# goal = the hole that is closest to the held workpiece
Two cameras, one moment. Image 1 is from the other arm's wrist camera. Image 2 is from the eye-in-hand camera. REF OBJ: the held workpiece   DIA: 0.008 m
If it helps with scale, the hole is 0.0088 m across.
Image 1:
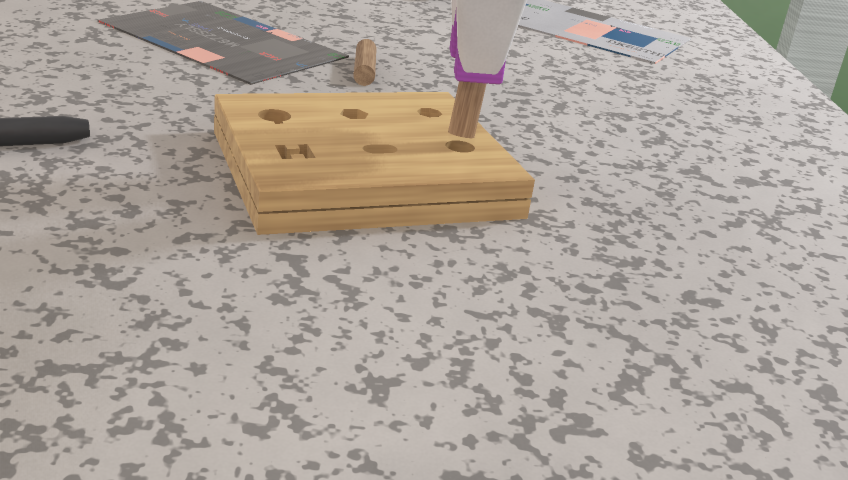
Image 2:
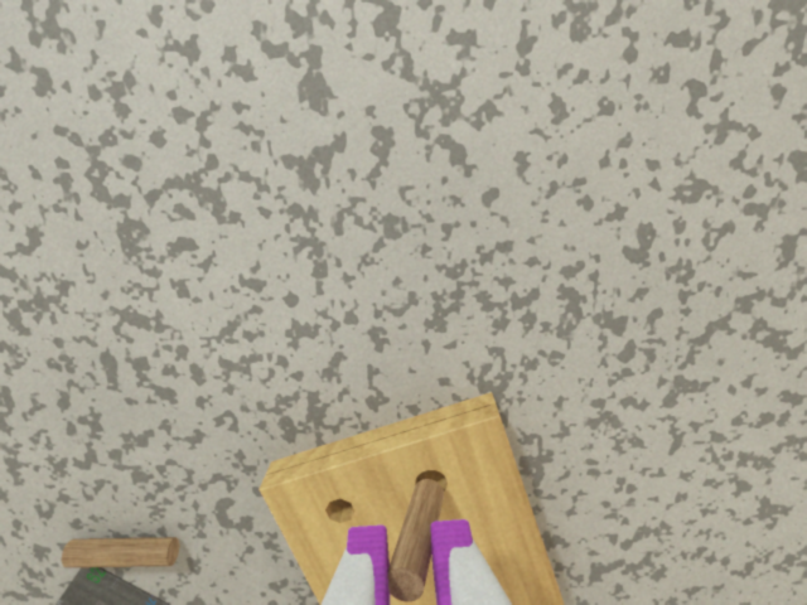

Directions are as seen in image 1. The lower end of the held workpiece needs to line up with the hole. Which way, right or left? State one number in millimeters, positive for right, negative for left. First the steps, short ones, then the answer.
Tip at (461, 134), hole at (460, 146)
Gap along the axis ≈ 3.5 mm
Pushed straight in, it lands at (459, 145)
Its miss has a component of 0.7 px left
Scale that way ≈ 3.38 px/mm
Offset = 0.7 / 3.38 = 0.2 mm
=> 0.2
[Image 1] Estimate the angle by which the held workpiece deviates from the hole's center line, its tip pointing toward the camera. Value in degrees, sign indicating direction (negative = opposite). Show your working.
If it were straight, the held workpiece would be seen about 68° from end-on
It's seen about 80° from end-on
Its tail end leans 80 - 68 = 12° away from the camera, so its tip points toward the camera
=> 12
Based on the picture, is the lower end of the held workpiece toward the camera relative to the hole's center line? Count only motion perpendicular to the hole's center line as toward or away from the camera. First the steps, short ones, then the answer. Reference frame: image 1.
Image 1: tip at (461, 134), hole at (460, 146)
Image 2: tip at (429, 492), hole at (431, 483)
Let g be the gap along the axis, d the offset away from image 1's camera, and s the offset to the right in image 1
s ≈ -0.2 mm
In image 1 it looks 3.5 mm out along the axis: 0.92 g + 0.38 d = 3.5
In image 2 it looks -0.7 mm across the axis (right is positive): -0.99 d + 0.16 s = -0.7
Solving: g = 3.5 mm, d = 0.7 mm
=> no
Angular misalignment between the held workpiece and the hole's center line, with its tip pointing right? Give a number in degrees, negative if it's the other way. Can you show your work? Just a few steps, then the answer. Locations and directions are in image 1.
Tip at (461, 134)
10 mm back along its center line: (468, 101)
If it were straight, that would be at (465, 102)
The difference has a component of 2.4 px right
At about 3.44 px/mm, that's 2.4 / 3.44 = 0.7 mm
Its tail end leans asin(0.7 / 10) = 4° that way, so its tip points left
=> -4
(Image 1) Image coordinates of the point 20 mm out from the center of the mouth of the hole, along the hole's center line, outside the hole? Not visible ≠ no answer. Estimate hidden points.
(469, 82)
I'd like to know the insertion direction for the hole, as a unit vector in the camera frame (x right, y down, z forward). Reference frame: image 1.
[-0.12, 0.87, 0.47]
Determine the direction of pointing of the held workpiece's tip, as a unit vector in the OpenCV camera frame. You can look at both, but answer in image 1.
[-0.20, 0.94, 0.28]
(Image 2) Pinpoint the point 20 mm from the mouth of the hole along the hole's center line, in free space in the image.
(434, 540)
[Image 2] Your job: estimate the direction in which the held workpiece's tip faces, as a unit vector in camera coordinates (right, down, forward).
[0.20, -0.20, 0.96]
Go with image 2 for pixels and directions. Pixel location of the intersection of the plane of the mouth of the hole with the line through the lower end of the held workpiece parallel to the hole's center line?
(428, 484)
